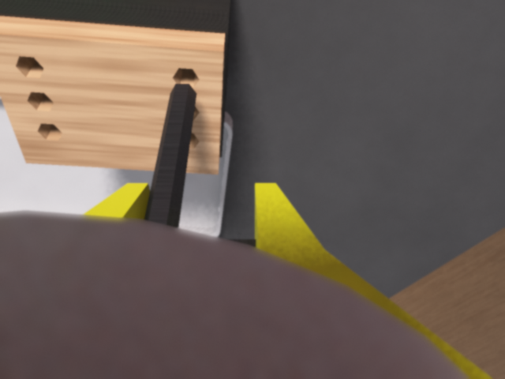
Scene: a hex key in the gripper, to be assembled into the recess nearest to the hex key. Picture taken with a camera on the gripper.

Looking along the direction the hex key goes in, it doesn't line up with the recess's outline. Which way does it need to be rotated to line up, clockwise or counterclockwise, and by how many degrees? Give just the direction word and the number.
clockwise 5
